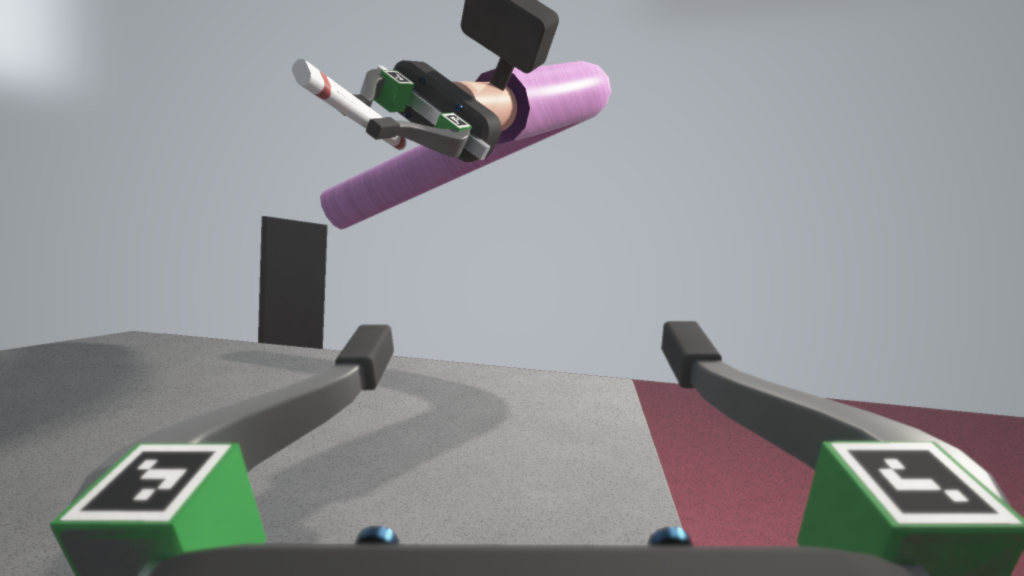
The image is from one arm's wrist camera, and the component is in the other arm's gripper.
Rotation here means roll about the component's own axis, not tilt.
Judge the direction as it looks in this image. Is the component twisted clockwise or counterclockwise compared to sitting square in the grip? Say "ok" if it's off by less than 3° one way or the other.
Clockwise

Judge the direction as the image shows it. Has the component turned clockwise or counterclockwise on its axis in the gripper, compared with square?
Clockwise

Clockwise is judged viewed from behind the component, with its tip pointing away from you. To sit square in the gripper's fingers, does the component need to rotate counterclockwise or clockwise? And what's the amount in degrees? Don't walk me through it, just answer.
23° clockwise

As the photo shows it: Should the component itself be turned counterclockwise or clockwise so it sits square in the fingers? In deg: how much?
23° counterclockwise
